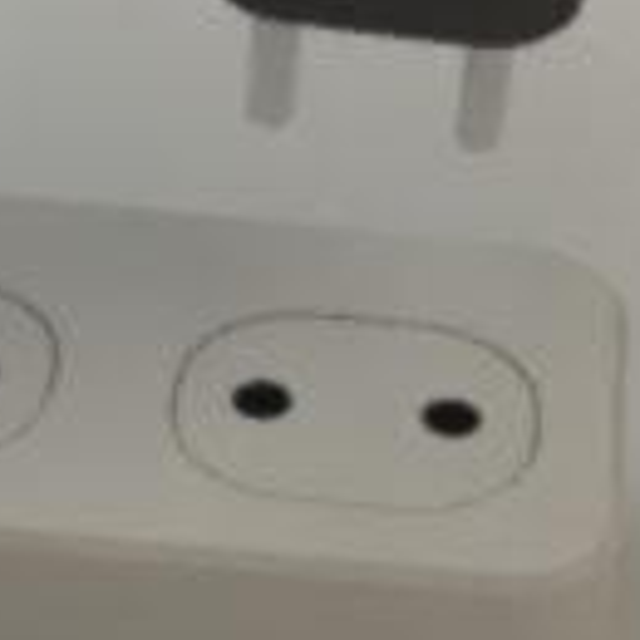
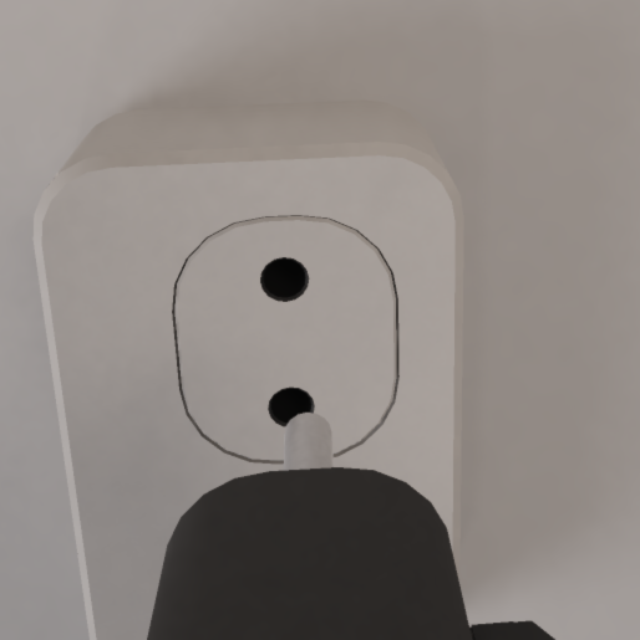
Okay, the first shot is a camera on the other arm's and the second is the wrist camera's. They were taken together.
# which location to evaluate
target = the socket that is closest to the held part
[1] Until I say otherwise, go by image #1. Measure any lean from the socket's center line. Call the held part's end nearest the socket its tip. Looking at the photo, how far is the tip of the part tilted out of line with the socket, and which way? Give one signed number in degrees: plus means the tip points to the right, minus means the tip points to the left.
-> -2°
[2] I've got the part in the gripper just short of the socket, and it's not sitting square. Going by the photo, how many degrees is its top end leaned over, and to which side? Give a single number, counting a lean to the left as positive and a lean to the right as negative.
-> -2°
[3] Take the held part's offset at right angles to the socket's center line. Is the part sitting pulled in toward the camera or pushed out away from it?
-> Pulled in toward the camera, 2.3 mm.
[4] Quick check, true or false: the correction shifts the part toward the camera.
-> False
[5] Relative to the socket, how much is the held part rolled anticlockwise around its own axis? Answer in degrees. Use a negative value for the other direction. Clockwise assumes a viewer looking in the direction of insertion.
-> 0
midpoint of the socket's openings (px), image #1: (356, 408)
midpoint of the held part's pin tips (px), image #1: (374, 129)
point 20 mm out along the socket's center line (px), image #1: (366, 245)
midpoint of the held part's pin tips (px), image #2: (312, 516)
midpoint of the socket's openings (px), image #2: (288, 345)
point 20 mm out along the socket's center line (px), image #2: (288, 432)
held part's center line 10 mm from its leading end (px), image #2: (313, 590)
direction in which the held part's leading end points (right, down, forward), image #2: [-0.05, -0.27, 0.96]
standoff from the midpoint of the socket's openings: 34.6 mm
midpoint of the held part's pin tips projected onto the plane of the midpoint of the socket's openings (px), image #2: (305, 343)
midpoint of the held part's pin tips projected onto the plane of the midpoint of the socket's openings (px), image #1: (356, 423)
